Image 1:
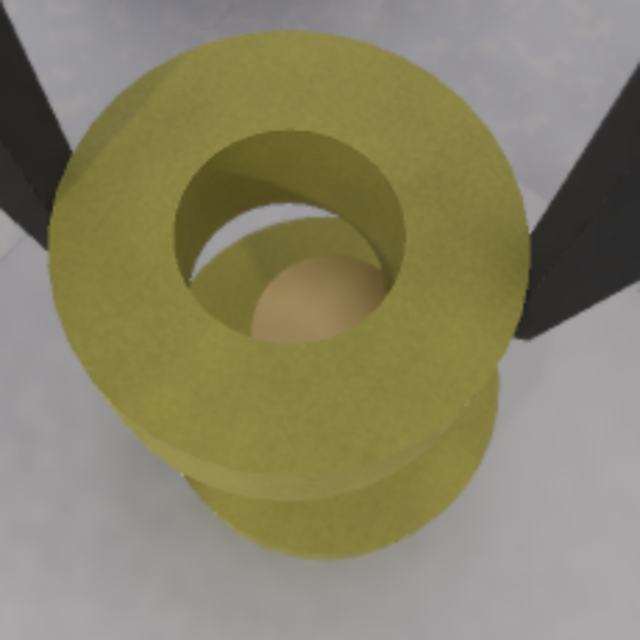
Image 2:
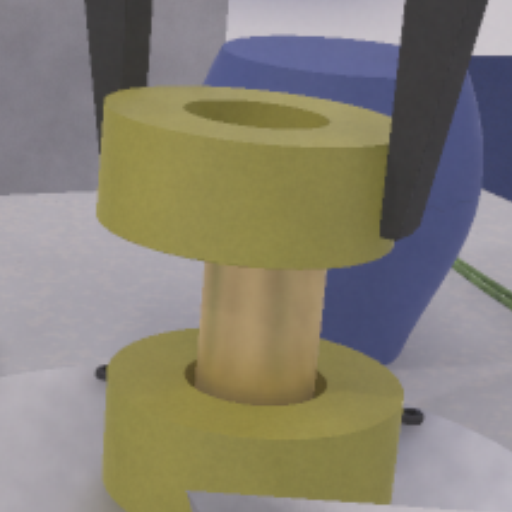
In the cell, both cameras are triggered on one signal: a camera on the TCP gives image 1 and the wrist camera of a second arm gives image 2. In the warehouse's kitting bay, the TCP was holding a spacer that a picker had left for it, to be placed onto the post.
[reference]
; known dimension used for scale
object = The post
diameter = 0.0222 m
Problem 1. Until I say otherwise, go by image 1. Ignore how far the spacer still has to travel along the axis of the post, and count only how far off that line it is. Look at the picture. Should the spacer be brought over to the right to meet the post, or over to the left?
right
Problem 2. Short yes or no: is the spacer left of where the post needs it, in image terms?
Yes
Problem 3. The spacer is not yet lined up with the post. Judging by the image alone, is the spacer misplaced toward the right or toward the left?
Toward the left
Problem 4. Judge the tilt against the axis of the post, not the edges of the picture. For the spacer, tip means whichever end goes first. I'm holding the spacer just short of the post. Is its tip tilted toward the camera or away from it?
Toward the camera.
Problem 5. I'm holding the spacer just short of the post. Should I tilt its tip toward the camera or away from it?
Away from the camera.
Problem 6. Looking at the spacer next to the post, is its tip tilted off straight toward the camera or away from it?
Its tip is tilted off toward the camera.
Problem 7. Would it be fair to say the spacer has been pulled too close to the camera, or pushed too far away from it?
pushed
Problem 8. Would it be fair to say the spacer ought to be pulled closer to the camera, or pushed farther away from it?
pulled
